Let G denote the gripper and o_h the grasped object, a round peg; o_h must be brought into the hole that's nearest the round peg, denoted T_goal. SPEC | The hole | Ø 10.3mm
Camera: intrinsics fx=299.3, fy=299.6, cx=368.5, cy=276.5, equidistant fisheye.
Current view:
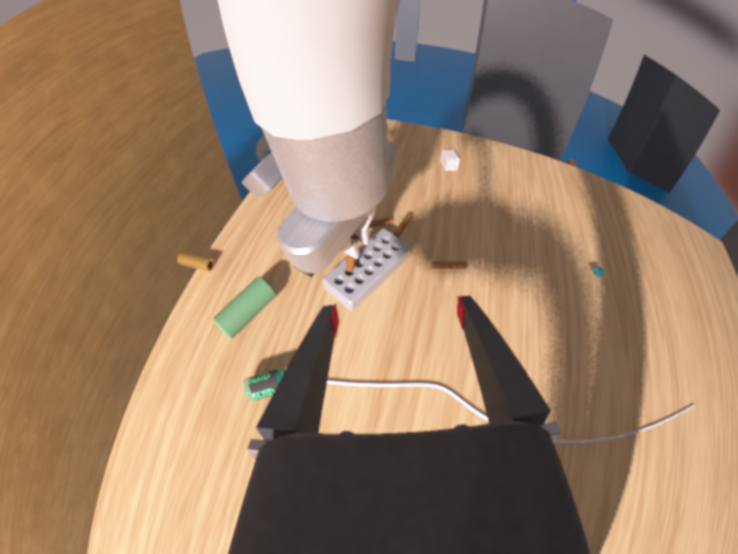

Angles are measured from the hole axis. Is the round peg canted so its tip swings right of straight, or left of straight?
Left
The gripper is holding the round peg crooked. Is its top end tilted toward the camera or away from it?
away
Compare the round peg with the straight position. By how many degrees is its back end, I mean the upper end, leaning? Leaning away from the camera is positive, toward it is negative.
+14°
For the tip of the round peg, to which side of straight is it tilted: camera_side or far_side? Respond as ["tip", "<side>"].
["tip", "camera_side"]
